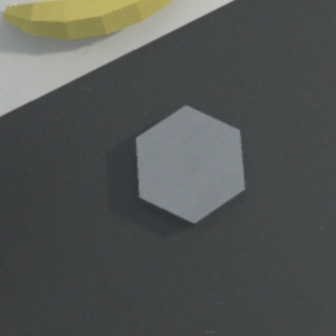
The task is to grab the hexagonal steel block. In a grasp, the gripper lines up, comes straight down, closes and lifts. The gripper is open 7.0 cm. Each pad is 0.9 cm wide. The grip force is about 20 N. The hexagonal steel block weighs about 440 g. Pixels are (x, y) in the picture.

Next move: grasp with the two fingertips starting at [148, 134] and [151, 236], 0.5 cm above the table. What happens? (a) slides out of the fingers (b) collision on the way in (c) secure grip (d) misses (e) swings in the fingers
b
